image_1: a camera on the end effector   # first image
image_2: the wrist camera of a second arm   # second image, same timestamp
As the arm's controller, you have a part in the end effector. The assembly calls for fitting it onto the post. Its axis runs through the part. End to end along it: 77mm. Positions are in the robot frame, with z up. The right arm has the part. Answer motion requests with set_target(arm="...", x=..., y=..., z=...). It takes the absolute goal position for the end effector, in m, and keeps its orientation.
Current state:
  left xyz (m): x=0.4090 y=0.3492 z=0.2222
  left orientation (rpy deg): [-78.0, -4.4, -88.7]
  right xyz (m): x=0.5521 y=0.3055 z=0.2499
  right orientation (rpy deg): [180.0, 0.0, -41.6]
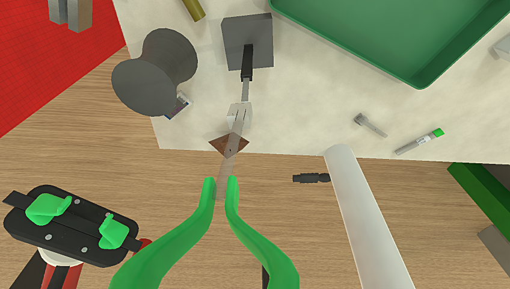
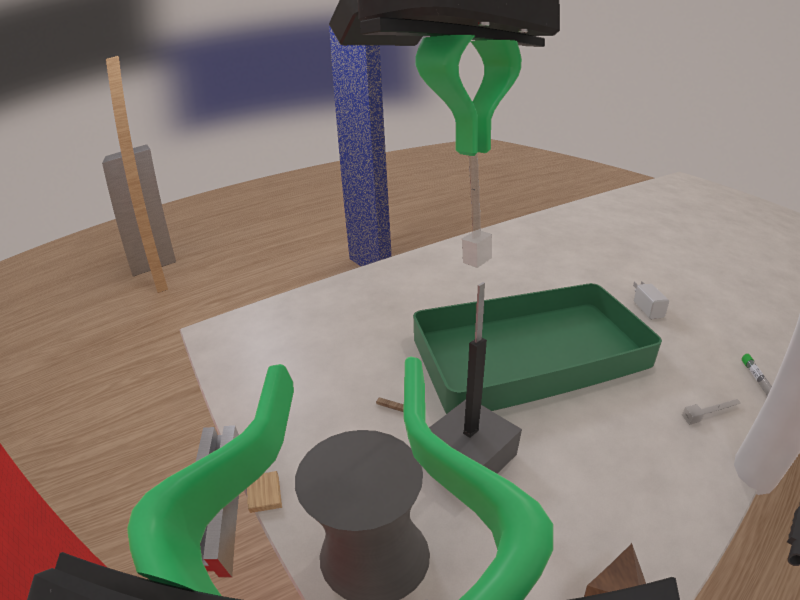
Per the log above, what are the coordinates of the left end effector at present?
x=0.4090 y=0.3492 z=0.2222
